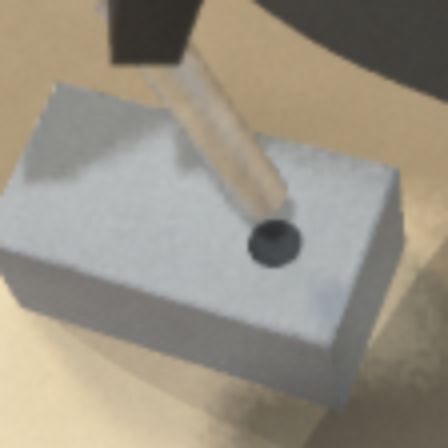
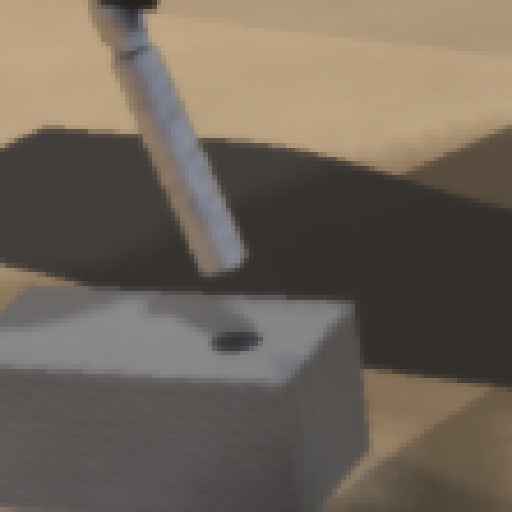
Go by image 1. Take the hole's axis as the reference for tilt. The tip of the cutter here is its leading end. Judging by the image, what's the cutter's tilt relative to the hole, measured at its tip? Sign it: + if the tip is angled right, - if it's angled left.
14.2°
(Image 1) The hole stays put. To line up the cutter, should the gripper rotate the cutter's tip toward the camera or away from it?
Rotate the tip 12.4° away from the camera.
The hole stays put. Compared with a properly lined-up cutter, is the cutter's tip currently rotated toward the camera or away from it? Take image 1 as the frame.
The tip is rotated 12.4° toward the camera.
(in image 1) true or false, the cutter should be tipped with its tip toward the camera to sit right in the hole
false
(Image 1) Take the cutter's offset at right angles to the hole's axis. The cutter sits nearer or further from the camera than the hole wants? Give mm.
Further, 0.8 mm.
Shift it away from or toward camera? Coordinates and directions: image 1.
Toward
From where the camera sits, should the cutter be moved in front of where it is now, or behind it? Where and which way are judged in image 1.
in front
